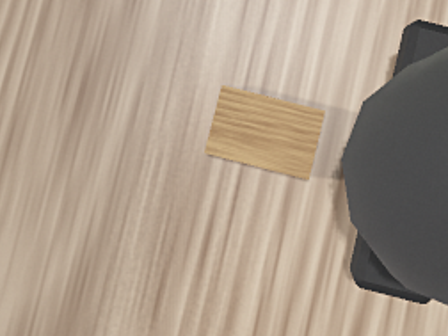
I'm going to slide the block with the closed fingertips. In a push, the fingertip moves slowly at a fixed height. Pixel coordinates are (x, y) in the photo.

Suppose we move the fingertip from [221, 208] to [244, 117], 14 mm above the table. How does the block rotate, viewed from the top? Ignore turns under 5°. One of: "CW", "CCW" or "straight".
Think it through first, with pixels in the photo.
In the photo, it goes mostly up.
The center of mass is at [265, 131].
The push's line passes left of the center of mass.
Pushing up, left of the center of mass, turns it clockwise.
Answer: CW
